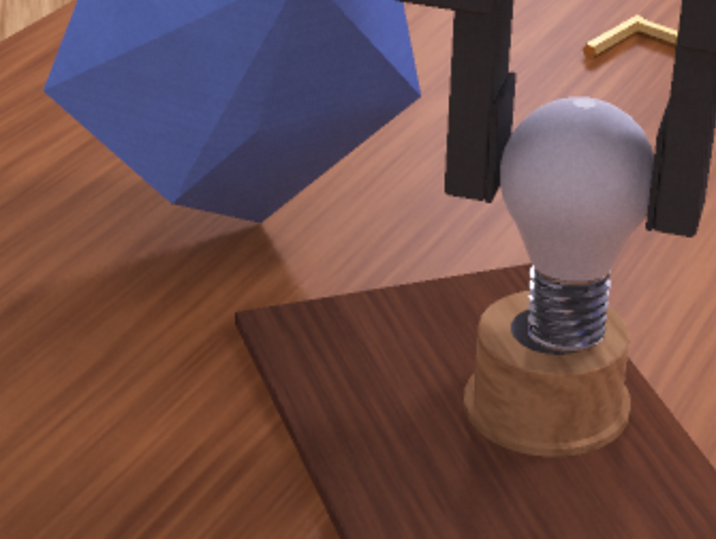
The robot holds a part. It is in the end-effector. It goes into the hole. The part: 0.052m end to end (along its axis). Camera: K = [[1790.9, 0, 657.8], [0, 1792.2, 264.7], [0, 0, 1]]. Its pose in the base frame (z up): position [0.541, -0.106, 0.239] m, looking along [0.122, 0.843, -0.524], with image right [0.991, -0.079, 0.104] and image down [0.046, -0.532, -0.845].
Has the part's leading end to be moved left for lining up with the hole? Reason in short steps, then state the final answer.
Leading end at [565, 334], hole at [554, 329]
Gap along the axis ≈ 1.8 mm
Pushed straight in, it lands at [565, 341]
Its miss has a component of 12.3 px right
Scale that way ≈ 4.69 px/mm
Offset = 12.3 / 4.69 = 2.6 mm
So: Yes
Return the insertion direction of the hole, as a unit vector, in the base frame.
[0.00, 0.00, -1.00]
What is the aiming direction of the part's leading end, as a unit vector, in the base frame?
[0.00, -0.09, -1.00]
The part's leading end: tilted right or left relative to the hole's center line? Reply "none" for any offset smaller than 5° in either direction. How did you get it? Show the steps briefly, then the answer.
Leading end at [565, 334]
50 mm back along its center line: [583, 114]
If it were straight, that would be at [585, 124]
The difference has a component of 2.5 px left
At about 5.04 px/mm, that's 2.5 / 5.04 = 0.5 mm
Its tail end leans asin(0.5 / 50) = 1° that way, so its leading end points right
So: none
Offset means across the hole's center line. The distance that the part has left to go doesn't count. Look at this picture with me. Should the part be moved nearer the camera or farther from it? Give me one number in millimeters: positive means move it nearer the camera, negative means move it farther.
-4.0 mm
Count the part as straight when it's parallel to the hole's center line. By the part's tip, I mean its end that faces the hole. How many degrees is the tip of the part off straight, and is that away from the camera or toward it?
5°, toward the camera
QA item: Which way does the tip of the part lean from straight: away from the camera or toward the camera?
The tip leans 5° toward the camera.
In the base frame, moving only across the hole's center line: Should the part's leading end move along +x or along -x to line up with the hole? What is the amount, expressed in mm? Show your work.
Move right ≈ -2.6 mm, along [1.00, -0.08, 0.00]
Move to the far side ≈ 4.0 mm, along [0.08, 1.00, 0.00]
x: -2.6 × 1.0 + 4.0 × 0.08 = -2.3 mm
So: -x, 2.3 mm
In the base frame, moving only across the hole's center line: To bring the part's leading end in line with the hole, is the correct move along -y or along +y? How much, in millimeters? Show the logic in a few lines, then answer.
Move right ≈ -2.6 mm, along [1.00, -0.08, 0.00]
Move to the far side ≈ 4.0 mm, along [0.08, 1.00, 0.00]
y: -2.6 × -0.08 + 4.0 × 1.0 = 4.2 mm
So: +y, 4.2 mm
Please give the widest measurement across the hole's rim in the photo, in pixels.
87 px
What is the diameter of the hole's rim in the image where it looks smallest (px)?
48 px
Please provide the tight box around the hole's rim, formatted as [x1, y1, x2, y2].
[510, 305, 597, 354]
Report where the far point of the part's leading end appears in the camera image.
[567, 317]
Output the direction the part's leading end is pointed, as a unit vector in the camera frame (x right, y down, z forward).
[-0.09, 0.89, 0.44]
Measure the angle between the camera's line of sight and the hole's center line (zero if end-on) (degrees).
56°
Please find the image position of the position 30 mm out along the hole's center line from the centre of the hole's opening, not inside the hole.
[564, 209]
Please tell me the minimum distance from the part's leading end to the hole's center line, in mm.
4.7 mm
